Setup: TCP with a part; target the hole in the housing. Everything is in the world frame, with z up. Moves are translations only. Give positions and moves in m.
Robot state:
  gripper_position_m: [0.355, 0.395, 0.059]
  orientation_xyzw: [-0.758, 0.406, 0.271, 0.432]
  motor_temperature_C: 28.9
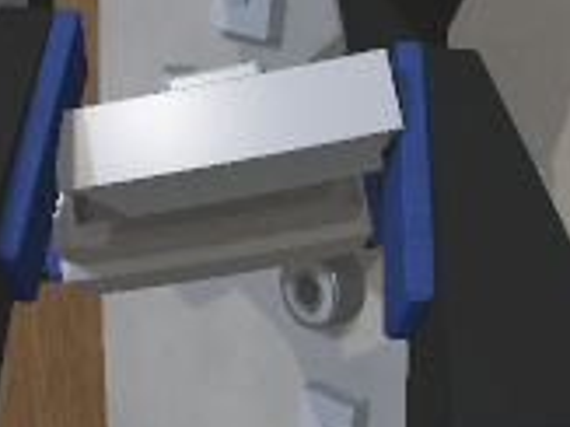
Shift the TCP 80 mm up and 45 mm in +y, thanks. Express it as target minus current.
[0.000, 0.045, 0.080]
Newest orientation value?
[-0.758, 0.406, 0.271, 0.432]
